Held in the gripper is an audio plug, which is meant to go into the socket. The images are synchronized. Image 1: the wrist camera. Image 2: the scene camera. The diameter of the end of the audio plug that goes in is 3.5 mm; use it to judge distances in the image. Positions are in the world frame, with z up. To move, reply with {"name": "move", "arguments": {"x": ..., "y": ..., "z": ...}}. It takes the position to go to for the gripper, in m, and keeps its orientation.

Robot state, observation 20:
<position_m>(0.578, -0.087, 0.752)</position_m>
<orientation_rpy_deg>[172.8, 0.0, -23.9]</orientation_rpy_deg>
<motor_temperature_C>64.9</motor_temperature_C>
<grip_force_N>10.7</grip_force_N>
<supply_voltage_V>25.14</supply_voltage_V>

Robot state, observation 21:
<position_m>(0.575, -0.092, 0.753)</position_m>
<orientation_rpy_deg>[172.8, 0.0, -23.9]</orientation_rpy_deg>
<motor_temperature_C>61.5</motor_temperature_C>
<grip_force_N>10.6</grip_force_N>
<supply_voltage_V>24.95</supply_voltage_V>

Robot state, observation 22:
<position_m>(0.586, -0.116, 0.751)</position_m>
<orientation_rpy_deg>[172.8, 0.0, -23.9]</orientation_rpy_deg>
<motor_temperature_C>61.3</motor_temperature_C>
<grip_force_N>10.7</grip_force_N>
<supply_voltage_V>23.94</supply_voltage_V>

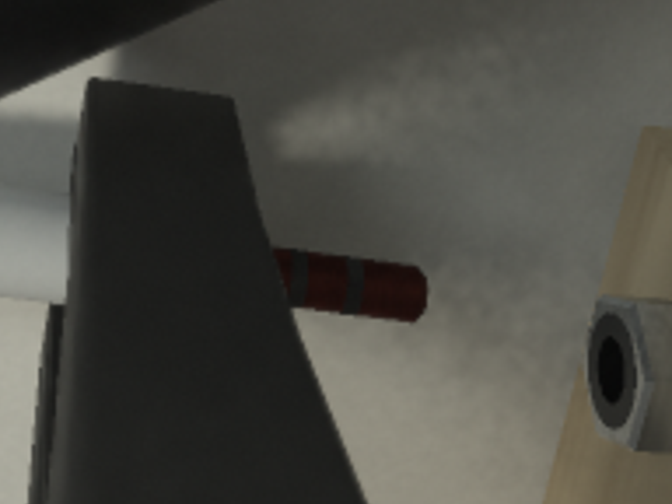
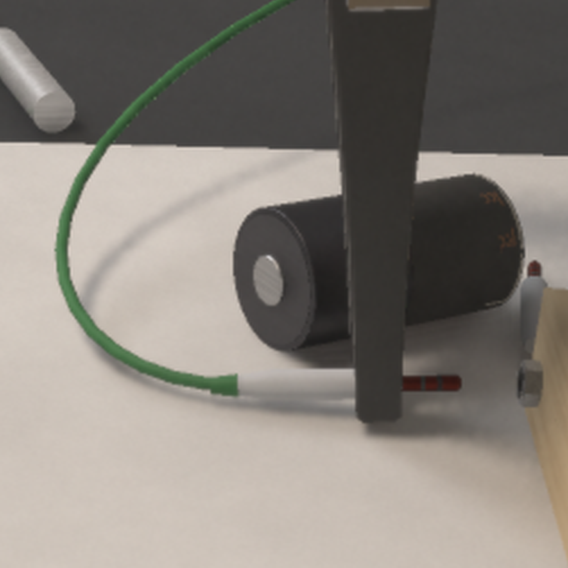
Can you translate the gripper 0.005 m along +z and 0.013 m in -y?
{"name": "move", "arguments": {"x": 0.586, "y": -0.129, "z": 0.756}}
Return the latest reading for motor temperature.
61.3 C
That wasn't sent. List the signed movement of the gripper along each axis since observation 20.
(0.008, -0.029, -0.001)
